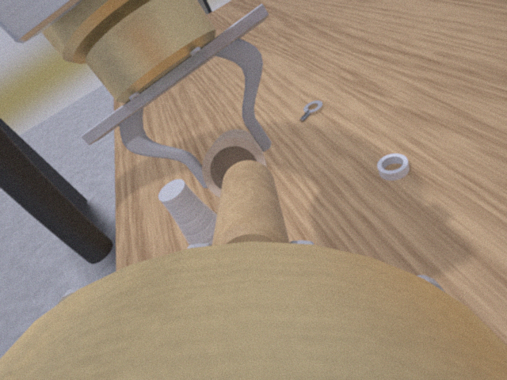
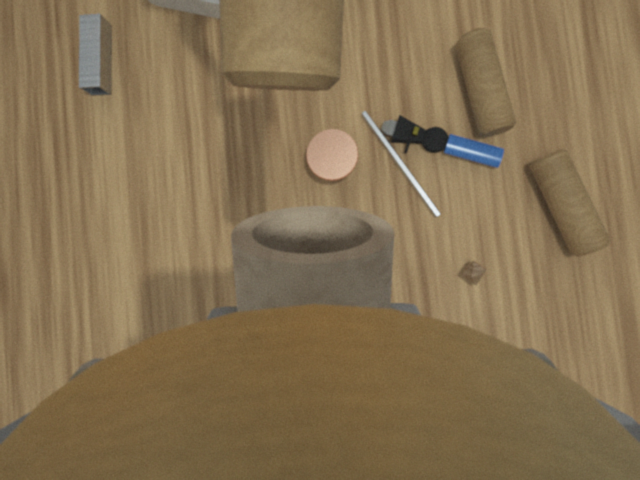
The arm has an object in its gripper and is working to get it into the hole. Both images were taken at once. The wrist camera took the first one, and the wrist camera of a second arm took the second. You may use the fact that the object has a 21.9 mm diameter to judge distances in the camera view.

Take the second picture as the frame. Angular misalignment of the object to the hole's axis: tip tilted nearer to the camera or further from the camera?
Nearer
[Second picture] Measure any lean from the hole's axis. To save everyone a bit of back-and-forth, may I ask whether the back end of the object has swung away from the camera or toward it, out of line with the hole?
Away
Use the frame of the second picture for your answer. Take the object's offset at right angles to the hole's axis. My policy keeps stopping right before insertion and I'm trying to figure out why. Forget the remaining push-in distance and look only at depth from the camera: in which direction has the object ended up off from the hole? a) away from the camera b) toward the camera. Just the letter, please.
a
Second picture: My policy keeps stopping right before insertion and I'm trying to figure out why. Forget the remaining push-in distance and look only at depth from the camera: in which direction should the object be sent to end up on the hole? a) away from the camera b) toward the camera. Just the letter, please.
b
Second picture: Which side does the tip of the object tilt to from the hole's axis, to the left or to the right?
Left
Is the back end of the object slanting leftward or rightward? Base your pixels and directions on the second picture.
It slants rightward.
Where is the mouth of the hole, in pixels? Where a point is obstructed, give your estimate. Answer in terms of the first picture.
(234, 170)
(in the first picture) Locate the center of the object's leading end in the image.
(248, 183)
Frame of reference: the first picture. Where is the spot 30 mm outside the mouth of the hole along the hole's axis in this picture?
(232, 184)
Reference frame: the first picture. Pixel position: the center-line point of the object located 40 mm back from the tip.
(250, 225)
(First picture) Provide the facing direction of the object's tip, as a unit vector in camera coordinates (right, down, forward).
[-0.03, -0.35, 0.94]
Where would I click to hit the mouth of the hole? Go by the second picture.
(312, 230)
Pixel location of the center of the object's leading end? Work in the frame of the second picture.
(281, 87)
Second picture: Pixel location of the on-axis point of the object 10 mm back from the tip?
(282, 29)
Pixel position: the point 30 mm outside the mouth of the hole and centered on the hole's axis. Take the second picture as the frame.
(309, 69)
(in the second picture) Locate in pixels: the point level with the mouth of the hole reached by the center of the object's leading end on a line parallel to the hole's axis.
(286, 223)
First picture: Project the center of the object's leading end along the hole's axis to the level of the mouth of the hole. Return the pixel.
(248, 171)
